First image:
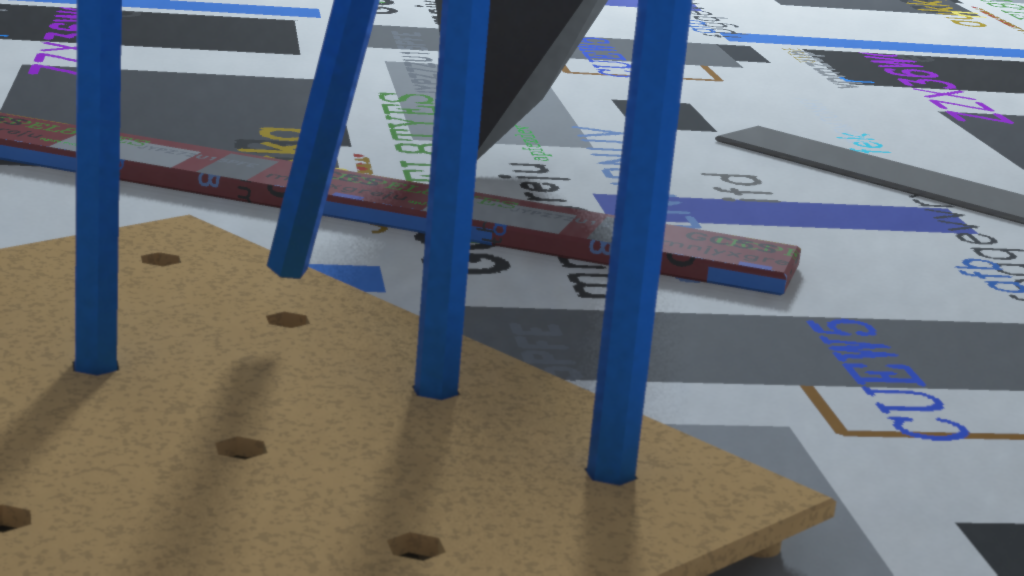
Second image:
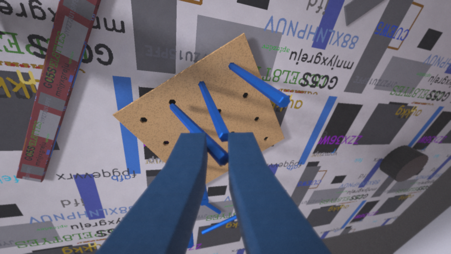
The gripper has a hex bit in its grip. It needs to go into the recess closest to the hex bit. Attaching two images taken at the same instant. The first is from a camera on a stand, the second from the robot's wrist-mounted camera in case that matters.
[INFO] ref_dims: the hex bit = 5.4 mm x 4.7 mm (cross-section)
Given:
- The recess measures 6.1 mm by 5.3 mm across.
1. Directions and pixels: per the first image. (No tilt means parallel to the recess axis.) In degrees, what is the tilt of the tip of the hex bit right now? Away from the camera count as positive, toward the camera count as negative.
+13°
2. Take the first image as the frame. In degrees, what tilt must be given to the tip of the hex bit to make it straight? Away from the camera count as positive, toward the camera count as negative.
-13°
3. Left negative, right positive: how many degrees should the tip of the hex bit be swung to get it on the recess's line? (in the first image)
10°
